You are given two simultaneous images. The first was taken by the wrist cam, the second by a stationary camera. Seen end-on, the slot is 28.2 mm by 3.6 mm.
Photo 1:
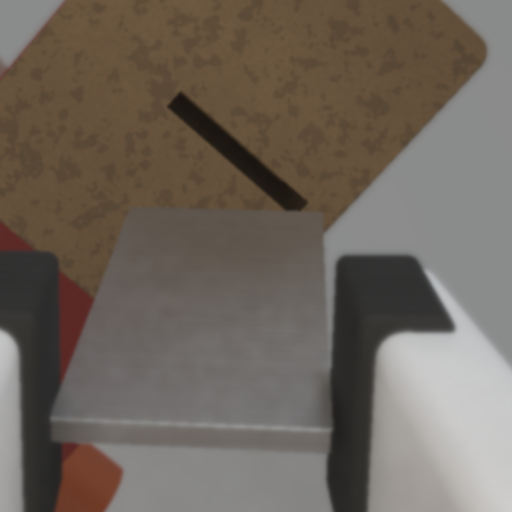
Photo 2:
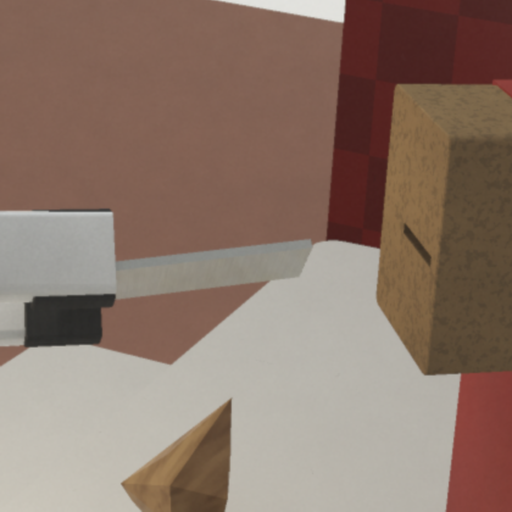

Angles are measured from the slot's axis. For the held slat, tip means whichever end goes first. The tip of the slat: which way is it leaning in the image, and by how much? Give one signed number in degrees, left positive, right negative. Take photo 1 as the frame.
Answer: -4°

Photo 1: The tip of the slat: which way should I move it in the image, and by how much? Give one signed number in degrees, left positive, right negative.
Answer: 4°

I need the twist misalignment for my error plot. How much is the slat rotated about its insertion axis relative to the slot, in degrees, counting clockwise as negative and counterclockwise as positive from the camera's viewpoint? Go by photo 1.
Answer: 41°

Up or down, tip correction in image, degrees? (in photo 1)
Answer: Down 4°

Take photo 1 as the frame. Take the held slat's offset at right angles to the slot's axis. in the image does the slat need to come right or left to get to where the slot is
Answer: right

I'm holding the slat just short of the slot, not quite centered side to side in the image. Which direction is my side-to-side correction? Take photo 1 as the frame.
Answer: Rightward.

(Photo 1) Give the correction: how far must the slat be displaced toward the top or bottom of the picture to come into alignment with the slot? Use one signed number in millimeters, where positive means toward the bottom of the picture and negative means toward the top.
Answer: -3 mm

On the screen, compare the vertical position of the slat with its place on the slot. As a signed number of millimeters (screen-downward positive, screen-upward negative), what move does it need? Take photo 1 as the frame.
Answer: -3 mm
